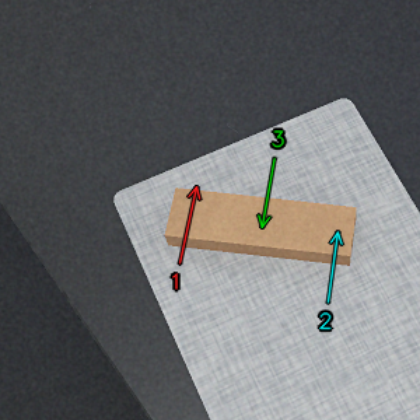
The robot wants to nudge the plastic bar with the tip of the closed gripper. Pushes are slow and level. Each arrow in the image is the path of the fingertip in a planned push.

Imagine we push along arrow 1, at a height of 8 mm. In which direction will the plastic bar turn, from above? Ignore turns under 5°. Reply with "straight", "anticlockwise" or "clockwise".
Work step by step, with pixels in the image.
The push goes from [179, 263] to [196, 187].
In the image, it goes mostly up.
The center of mass is at [262, 226].
The push's line passes left of the center of mass.
Pushing up, left of the center of mass, turns it clockwise.
Answer: clockwise
